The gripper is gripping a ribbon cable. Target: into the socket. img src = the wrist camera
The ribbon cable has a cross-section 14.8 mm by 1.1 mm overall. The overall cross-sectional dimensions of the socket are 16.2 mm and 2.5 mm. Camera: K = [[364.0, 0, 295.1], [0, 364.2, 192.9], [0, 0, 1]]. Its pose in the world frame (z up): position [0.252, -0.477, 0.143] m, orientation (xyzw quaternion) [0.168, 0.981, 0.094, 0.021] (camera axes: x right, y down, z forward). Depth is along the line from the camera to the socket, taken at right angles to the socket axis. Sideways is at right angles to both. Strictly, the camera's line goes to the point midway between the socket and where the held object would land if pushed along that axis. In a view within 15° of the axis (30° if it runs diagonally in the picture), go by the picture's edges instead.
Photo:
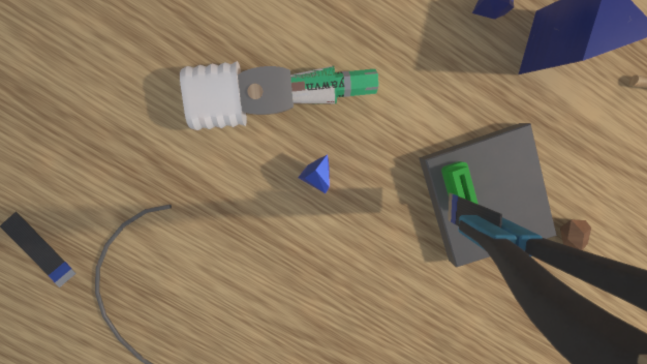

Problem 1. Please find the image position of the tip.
(449, 206)

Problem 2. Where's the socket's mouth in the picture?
(465, 189)

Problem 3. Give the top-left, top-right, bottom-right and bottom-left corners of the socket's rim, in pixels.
(459, 175), (463, 174), (471, 202), (467, 203)

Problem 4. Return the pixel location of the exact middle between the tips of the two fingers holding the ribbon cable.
(478, 223)

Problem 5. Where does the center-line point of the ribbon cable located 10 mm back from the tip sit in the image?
(457, 210)

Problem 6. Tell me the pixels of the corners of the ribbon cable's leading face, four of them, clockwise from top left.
(449, 193), (451, 192), (449, 220), (447, 220)

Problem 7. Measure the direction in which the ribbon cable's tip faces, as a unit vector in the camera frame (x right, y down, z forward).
[0.03, -0.16, 0.99]

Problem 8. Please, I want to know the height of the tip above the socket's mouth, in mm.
2.4

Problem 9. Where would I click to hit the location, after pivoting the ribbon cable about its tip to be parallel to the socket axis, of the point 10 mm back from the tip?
(457, 211)

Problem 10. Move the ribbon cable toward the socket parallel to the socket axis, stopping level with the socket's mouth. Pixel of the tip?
(447, 205)

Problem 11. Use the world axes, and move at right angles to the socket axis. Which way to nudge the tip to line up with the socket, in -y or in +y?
-y

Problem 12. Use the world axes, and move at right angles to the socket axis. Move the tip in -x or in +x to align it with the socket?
-x

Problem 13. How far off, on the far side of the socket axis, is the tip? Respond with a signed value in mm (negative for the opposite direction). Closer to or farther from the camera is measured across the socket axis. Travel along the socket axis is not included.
-4.0

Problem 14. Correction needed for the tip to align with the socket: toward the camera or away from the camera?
away

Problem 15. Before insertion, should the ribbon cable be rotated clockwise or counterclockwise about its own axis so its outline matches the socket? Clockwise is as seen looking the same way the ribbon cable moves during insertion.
counterclockwise

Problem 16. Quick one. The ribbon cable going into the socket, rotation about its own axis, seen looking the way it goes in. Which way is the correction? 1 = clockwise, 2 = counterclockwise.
2

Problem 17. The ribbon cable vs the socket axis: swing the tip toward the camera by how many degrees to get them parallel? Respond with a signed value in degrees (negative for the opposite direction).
2

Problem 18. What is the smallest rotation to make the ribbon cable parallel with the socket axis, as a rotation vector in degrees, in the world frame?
[-2, -1, 0]

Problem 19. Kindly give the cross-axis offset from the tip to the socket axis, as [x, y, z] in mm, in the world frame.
[-11.3, -5.7, 0.0]

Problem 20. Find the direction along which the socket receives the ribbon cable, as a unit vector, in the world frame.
[0.00, 0.00, -1.00]

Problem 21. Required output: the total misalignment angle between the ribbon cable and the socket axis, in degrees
2
